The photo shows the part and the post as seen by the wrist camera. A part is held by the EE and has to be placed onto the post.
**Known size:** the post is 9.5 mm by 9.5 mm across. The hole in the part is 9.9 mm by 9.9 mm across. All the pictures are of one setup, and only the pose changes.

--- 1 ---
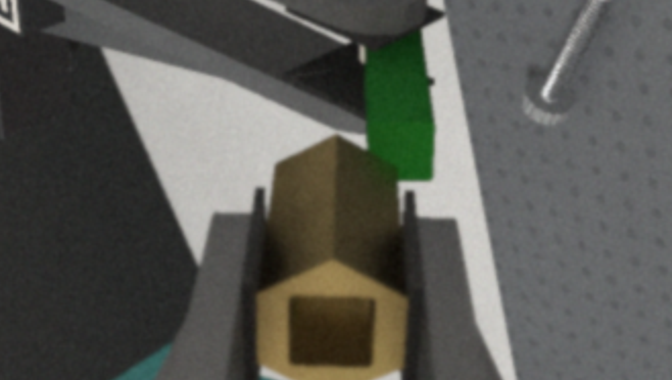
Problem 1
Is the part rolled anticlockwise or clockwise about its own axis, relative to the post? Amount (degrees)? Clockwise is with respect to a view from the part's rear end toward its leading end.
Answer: 2° clockwise

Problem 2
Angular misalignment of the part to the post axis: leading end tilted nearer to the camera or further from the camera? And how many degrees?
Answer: 2° further

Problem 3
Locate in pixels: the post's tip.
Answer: (400, 152)

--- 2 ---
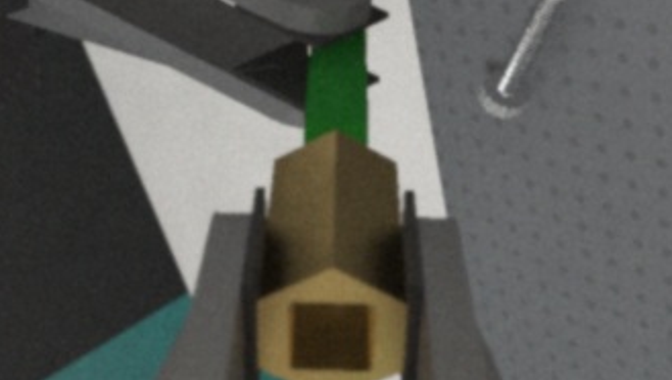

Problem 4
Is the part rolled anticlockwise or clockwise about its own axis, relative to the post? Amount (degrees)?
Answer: 0°

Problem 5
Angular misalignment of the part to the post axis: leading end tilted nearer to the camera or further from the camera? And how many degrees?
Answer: 0°

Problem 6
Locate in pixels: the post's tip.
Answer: (335, 149)

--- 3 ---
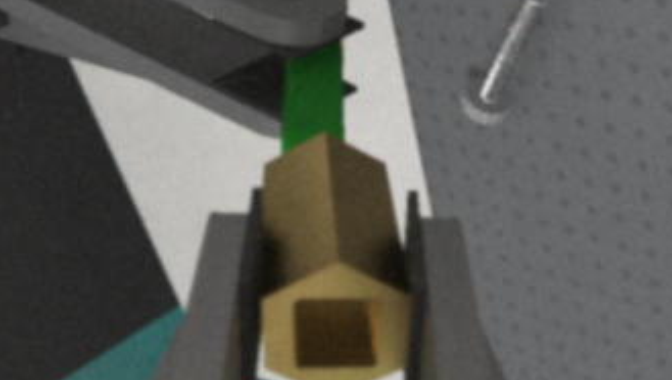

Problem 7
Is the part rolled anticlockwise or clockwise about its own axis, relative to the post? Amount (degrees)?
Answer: 1° clockwise

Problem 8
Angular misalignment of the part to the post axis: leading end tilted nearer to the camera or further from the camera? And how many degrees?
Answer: 1° further

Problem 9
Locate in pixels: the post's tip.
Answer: (312, 160)

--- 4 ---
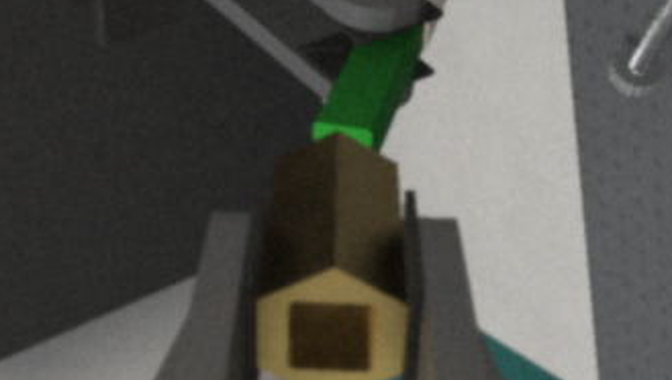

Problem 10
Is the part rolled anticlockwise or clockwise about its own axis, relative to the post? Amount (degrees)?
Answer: 1° clockwise

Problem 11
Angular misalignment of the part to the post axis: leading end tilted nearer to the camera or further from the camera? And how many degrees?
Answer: 10° further

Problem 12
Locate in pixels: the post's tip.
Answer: (341, 150)

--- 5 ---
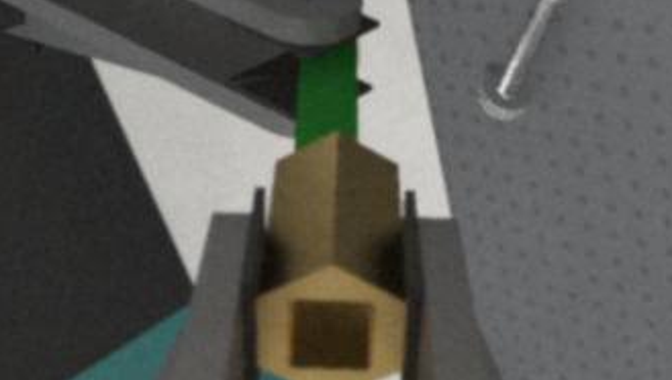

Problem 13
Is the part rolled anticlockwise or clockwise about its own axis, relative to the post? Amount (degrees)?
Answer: 1° clockwise

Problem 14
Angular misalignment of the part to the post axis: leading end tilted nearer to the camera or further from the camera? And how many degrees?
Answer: 1° further

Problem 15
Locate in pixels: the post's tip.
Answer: (326, 161)

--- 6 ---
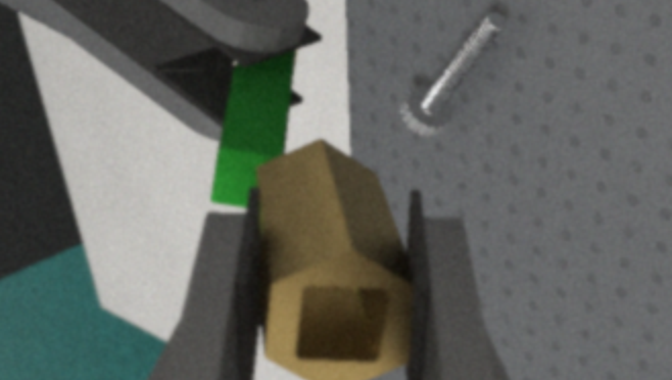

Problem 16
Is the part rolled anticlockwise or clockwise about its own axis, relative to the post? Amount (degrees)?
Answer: 4° anticlockwise

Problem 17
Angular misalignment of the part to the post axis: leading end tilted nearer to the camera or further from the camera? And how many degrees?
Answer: 9° further

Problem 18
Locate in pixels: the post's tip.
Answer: (246, 180)

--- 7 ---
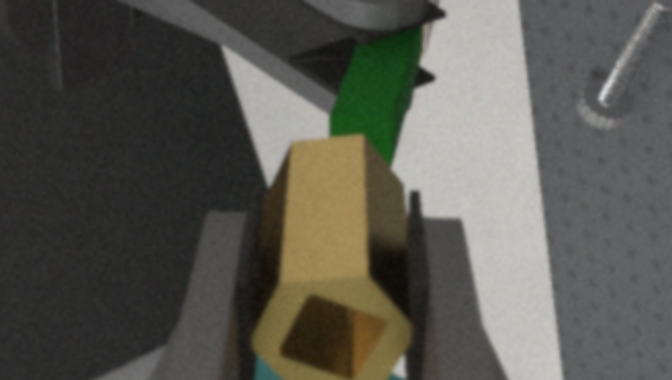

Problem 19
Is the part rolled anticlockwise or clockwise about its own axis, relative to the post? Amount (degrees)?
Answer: 23° clockwise

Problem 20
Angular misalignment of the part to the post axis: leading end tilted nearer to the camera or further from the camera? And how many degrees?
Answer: 3° further

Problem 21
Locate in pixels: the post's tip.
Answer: (359, 145)
